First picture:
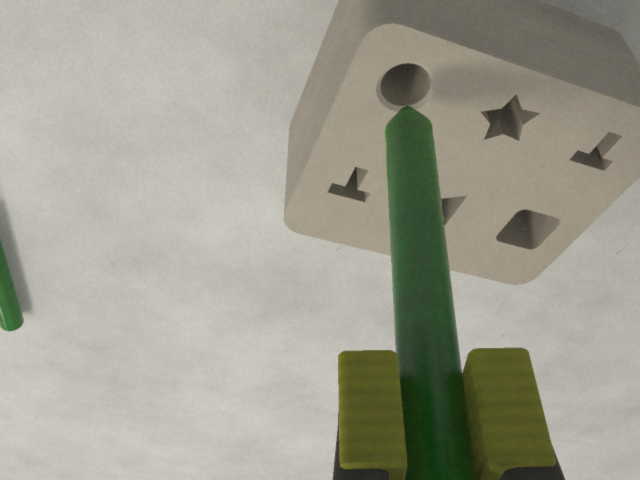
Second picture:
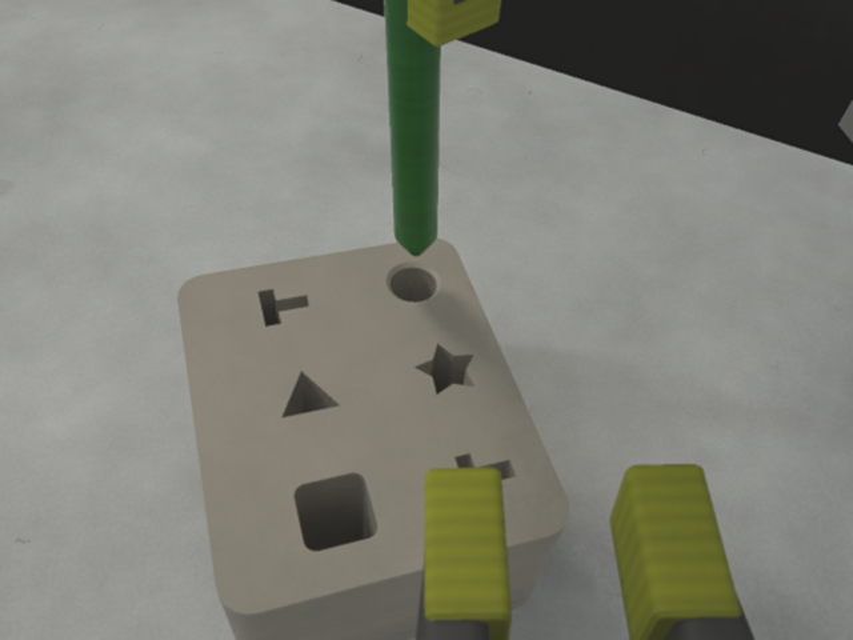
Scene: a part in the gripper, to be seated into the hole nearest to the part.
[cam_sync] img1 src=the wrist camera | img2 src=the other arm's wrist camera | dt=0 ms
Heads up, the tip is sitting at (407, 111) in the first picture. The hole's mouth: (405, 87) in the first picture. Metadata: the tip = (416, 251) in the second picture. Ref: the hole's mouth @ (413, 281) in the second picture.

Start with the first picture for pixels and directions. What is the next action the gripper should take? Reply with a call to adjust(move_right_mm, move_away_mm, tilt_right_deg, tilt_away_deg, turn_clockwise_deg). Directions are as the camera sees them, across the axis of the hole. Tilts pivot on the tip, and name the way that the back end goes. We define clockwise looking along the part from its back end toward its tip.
adjust(0.5, 0.6, 2, -3, 0)
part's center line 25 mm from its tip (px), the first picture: (414, 195)
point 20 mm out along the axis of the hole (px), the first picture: (414, 142)
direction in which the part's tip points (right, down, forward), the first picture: [0.03, -0.79, 0.61]
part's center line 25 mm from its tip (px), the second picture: (415, 171)
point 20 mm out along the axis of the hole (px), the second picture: (418, 223)
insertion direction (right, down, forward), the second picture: [-0.06, 0.63, 0.78]
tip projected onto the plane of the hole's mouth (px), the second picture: (413, 279)
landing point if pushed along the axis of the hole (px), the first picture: (403, 86)
